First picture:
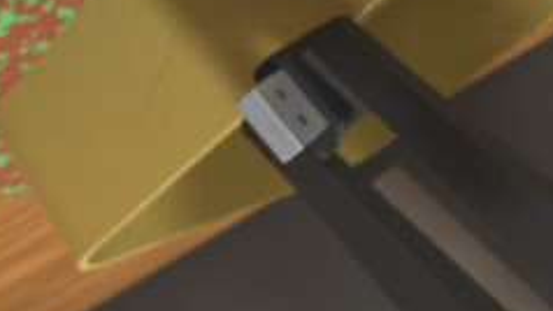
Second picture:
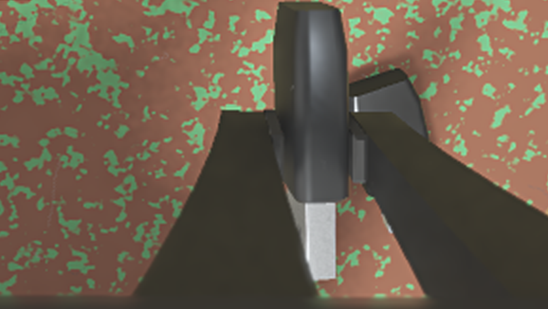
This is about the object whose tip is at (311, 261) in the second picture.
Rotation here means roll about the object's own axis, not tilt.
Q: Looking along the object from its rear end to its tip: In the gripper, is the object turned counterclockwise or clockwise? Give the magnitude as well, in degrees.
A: 7° counterclockwise
